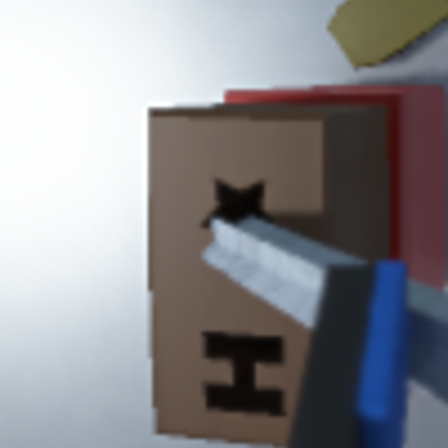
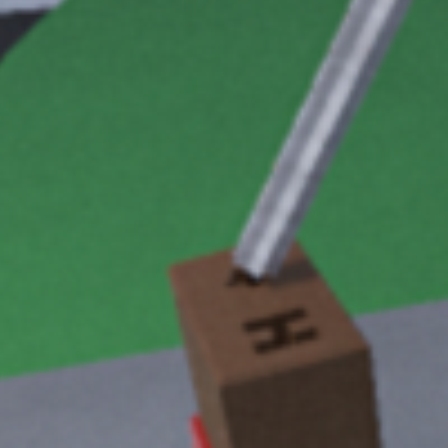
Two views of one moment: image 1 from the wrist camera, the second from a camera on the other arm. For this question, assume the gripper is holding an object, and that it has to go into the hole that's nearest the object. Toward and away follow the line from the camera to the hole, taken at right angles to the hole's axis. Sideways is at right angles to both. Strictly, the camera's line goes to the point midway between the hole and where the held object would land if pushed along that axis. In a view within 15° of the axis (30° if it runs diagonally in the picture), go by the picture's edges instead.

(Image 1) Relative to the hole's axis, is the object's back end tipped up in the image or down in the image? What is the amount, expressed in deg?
13° down

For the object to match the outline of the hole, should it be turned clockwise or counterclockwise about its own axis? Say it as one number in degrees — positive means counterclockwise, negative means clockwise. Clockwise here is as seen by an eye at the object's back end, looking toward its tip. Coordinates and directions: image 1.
0

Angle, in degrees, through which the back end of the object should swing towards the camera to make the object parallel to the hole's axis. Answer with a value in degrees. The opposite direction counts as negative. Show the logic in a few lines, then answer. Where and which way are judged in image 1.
Tip at (232, 245)
50 mm back along its center line: (379, 319)
If it were straight, that would be at (58, 316)
The difference has a component of 258.3 px closer to the camera
At about 9.95 px/mm, that's 258.3 / 9.95 = 26.0 mm
Its back end leans asin(26.0 / 50) = 31° that way, so its tip points farther from the camera
=> -31

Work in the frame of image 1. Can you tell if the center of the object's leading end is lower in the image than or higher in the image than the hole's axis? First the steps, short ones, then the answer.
Tip at (232, 245), hole at (239, 214)
Gap along the axis ≈ 3.7 mm
Pushed straight in, it lands at (241, 241)
Its miss has a component of 25.5 px down in the image
Scale that way ≈ 7.38 px/mm
Offset = 25.5 / 7.38 = 3.5 mm
=> lower

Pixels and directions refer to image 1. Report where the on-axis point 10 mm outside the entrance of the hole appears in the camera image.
(215, 223)

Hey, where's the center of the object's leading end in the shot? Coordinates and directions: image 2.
(252, 266)

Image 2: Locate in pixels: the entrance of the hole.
(249, 275)

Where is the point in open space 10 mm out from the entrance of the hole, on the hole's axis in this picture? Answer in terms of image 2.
(241, 229)

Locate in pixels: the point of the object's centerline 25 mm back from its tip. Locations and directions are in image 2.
(311, 144)

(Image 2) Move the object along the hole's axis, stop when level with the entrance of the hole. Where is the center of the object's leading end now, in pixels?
(255, 283)

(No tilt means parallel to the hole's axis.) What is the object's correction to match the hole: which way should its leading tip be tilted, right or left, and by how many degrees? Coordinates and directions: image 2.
Right, 34 degrees
